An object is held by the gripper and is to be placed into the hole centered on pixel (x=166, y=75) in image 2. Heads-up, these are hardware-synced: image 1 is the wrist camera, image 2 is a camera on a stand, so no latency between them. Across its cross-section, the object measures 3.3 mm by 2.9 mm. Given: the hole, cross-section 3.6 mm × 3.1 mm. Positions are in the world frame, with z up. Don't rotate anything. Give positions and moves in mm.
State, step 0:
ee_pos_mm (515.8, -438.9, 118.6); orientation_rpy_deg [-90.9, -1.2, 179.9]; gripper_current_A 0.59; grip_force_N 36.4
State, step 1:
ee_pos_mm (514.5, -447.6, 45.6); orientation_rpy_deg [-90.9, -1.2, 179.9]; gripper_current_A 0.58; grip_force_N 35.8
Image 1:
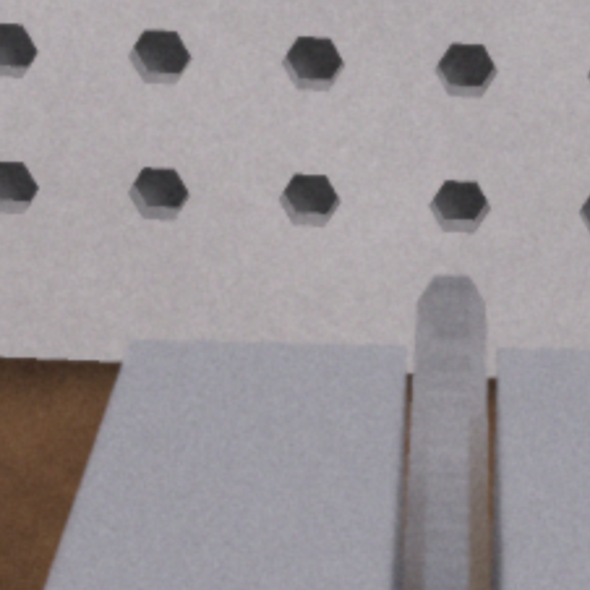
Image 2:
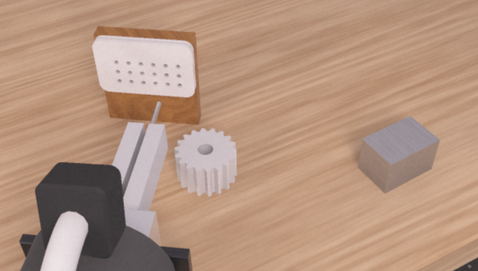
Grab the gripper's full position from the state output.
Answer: (514.5, -447.6, 45.6)
